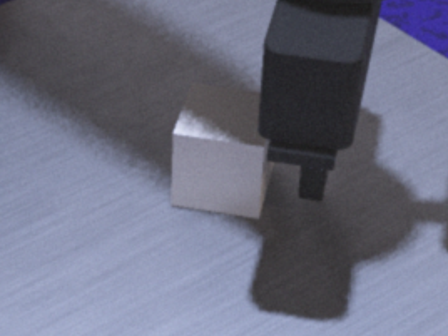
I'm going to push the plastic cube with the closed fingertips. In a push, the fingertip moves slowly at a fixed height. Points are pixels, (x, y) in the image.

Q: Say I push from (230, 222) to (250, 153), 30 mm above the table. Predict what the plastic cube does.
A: It slides, and turns counterclockwise by about 20° (seen from above).

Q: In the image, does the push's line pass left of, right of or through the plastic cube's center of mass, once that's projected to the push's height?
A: Right of it

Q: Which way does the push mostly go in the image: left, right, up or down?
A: up
